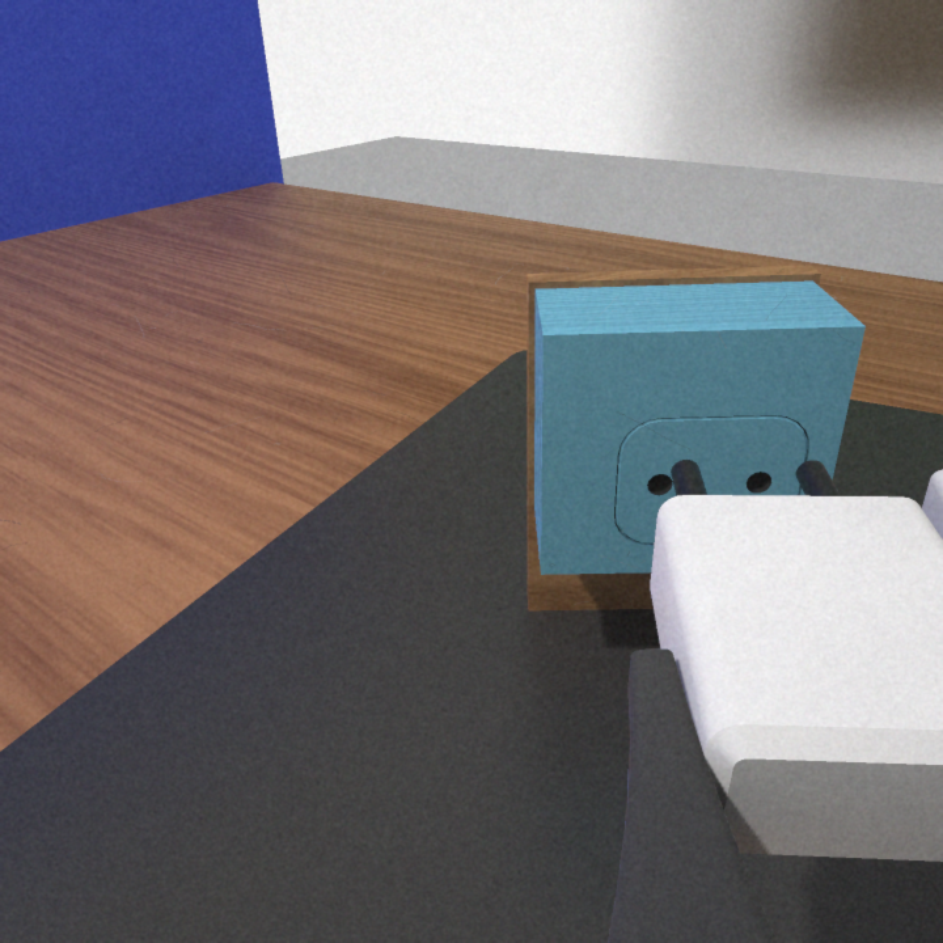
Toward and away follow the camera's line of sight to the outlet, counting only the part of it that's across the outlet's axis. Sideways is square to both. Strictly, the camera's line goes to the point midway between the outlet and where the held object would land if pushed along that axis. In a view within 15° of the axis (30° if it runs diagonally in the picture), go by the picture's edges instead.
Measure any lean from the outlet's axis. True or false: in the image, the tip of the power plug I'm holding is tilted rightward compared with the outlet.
True

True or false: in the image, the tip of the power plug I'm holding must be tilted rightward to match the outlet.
False

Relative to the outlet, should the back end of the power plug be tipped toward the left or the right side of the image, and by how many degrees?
Toward the right side, 4 degrees

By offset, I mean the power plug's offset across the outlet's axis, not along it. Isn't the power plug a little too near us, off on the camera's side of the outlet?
Yes
